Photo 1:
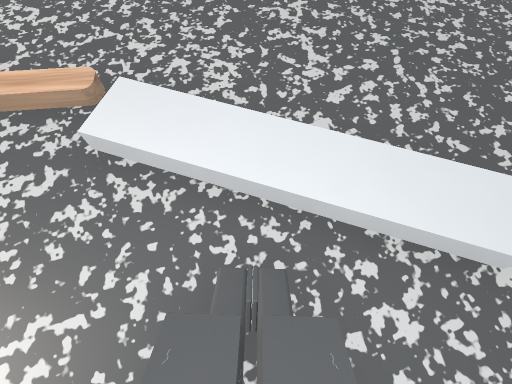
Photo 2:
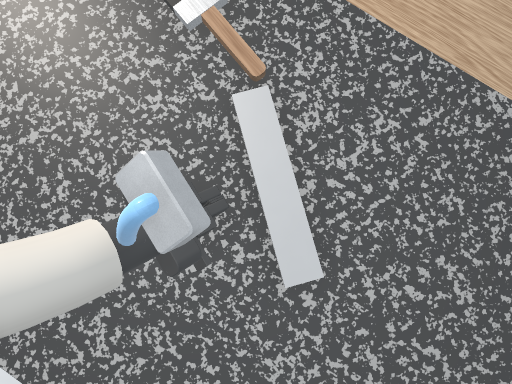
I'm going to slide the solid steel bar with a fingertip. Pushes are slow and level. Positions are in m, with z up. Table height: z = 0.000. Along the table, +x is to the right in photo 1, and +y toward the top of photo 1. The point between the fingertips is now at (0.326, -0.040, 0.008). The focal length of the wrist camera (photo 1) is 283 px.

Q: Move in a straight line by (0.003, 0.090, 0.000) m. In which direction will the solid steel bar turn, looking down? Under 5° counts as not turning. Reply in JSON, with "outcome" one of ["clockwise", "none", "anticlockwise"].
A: {"outcome": "clockwise"}

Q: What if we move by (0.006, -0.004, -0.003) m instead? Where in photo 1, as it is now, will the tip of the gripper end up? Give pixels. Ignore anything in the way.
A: (268, 291)
